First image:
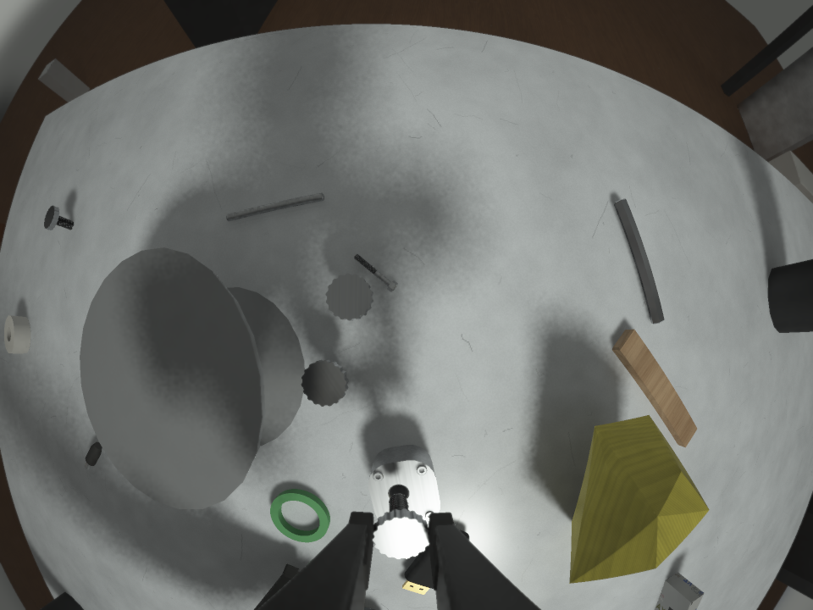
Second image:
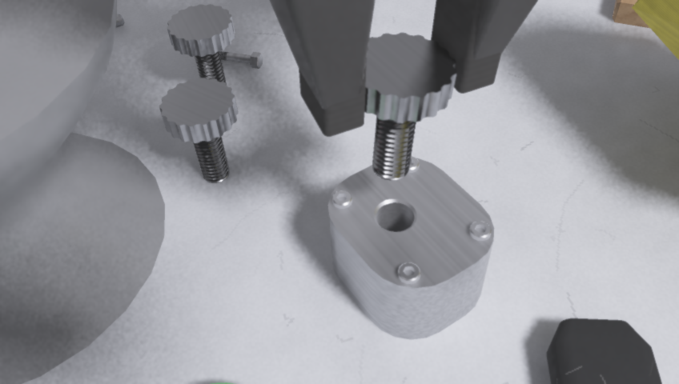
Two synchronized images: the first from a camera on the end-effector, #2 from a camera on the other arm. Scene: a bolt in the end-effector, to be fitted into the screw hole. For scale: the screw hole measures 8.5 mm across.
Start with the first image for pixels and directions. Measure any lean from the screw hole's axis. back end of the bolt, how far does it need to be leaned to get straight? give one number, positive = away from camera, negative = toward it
-2°
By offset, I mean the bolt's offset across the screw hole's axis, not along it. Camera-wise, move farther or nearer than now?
Farther
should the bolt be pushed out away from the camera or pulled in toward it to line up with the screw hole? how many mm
pushed out away from the camera, 2.9 mm
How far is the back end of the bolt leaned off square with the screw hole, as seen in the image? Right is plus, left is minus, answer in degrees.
3°
